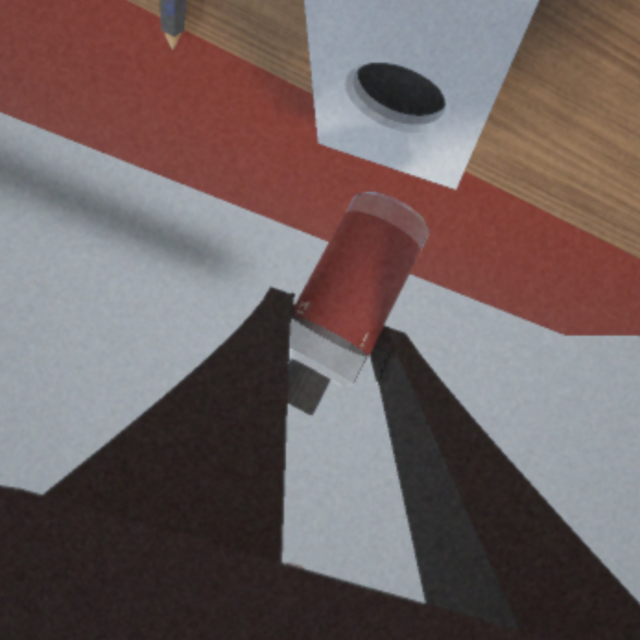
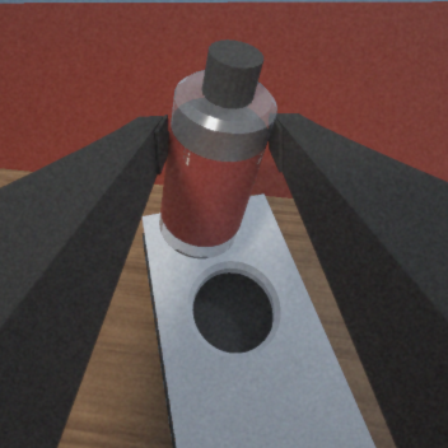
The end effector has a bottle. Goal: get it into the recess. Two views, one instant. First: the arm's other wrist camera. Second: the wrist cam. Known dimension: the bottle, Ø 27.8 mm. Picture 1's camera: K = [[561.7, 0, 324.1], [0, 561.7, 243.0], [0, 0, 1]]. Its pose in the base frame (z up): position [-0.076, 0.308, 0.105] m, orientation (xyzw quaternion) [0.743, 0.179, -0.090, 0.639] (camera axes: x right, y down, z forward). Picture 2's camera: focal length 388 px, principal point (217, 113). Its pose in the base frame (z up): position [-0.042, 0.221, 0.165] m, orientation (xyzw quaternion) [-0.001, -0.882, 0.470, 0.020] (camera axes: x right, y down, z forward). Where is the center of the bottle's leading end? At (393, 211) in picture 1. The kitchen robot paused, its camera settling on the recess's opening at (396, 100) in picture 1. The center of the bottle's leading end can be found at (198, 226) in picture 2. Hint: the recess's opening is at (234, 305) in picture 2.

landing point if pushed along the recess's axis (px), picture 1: (421, 138)
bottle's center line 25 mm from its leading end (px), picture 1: (359, 277)
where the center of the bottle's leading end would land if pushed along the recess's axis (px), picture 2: (195, 267)

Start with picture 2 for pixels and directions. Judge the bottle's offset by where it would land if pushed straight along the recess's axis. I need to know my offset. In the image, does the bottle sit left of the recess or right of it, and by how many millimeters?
Left of it, 16.7 mm

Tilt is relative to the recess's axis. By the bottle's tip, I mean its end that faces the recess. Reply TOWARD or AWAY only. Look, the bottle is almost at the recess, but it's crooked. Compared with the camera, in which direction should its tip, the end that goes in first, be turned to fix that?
AWAY

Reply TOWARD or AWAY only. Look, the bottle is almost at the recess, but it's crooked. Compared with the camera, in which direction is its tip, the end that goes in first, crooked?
TOWARD

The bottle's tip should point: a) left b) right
b
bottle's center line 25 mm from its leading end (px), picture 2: (209, 177)

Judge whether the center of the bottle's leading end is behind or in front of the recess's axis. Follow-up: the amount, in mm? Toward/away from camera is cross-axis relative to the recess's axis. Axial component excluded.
behind, 12.3 mm

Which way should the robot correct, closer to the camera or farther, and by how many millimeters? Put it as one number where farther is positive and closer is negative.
-12.3 mm
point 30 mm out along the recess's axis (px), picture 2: (243, 265)

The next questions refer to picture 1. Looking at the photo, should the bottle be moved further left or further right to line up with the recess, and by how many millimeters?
Further left, 12.4 mm

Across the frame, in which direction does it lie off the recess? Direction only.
right
